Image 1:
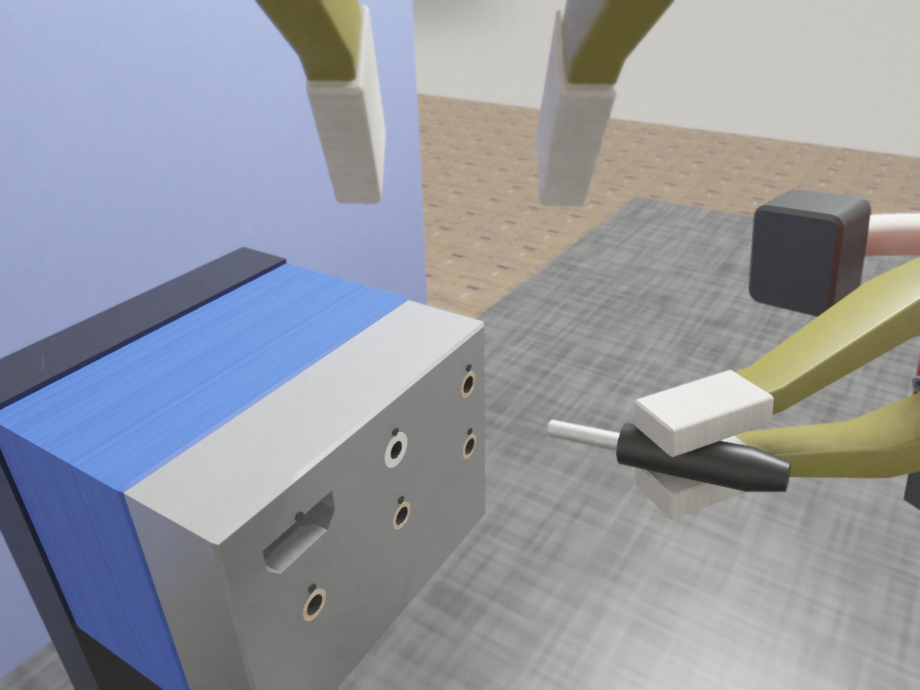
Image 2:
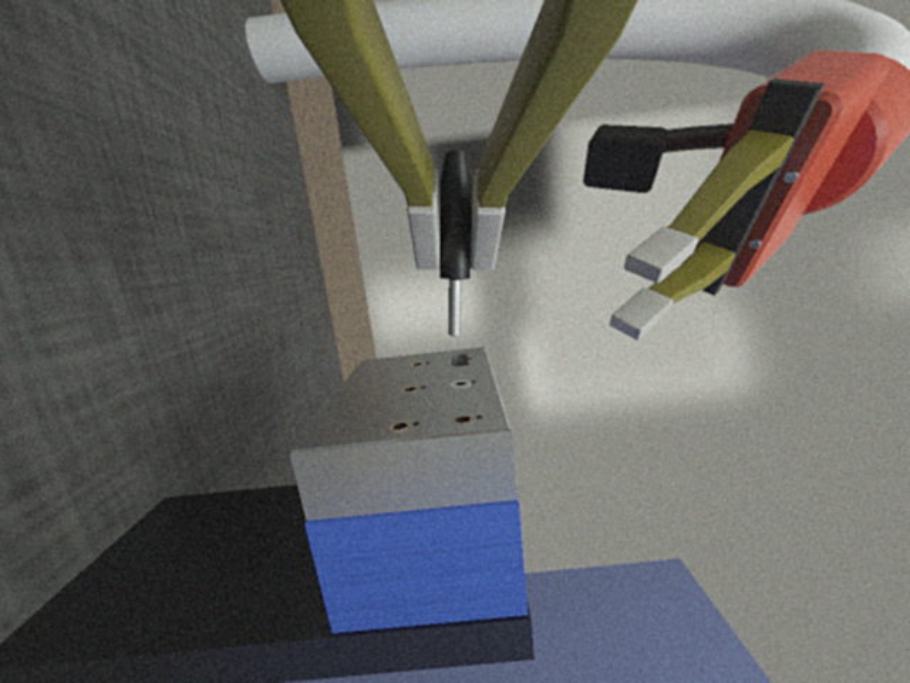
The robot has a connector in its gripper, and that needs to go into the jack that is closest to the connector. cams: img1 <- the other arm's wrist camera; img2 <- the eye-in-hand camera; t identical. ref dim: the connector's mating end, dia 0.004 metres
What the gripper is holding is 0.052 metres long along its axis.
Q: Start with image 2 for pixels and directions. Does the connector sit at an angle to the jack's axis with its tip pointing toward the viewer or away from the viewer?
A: away
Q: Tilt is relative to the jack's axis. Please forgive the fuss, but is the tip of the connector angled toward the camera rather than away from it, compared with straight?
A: No
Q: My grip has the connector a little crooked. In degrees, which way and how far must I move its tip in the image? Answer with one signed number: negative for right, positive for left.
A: -7°
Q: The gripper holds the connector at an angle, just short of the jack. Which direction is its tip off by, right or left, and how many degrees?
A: Left, 7 degrees
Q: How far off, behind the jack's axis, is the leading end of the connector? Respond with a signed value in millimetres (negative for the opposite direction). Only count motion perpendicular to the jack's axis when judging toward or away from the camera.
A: 6.0
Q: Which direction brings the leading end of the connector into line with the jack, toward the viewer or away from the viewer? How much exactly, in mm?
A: toward, 6.0 mm
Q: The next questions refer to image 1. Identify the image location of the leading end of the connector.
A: (548, 428)
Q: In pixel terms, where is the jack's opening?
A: (468, 384)
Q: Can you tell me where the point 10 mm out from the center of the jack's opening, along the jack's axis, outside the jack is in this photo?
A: (502, 396)
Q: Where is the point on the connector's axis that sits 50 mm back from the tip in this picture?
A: (778, 475)
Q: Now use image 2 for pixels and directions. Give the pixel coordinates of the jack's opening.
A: (463, 419)
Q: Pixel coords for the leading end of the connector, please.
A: (454, 335)
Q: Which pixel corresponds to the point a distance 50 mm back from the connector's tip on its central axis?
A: (456, 160)
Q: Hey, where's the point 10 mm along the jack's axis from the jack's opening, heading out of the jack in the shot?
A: (459, 390)
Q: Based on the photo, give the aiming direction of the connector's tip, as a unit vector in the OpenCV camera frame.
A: [-0.01, 0.95, 0.30]
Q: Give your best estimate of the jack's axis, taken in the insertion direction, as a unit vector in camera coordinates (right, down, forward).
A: [0.11, 0.96, 0.26]
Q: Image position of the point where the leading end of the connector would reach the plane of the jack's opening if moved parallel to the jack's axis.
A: (462, 411)
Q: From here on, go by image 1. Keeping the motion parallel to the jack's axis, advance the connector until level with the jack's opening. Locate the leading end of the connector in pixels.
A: (455, 395)
